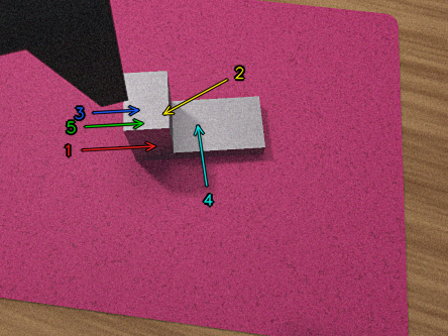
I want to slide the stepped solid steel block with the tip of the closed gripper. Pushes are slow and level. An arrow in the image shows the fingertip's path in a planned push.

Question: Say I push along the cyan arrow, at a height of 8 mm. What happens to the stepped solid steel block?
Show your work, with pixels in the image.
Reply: The push goes from (206, 185) to (197, 126).
In the image, it goes mostly up.
The center of mass is at (174, 121). Projected to the push's height, it's at (175, 128).
The push's line passes right of the center of mass.
Pushing up, right of the center of mass, turns it counterclockwise.
Answer: It slides, and turns counterclockwise by about 30° (seen from above).
